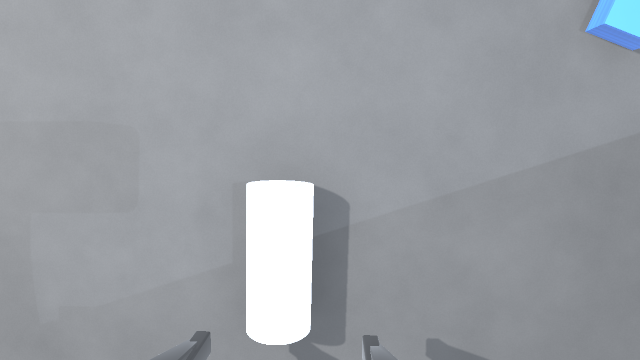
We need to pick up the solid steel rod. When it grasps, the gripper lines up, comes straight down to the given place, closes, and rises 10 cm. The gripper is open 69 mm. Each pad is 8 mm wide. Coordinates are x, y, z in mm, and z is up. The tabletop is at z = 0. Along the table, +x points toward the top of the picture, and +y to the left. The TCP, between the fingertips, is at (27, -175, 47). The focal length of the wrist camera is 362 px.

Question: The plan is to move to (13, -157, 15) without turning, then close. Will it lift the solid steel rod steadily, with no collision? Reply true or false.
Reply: false

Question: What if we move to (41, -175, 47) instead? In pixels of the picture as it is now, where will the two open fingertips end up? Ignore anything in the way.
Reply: (210, 313) and (362, 316)
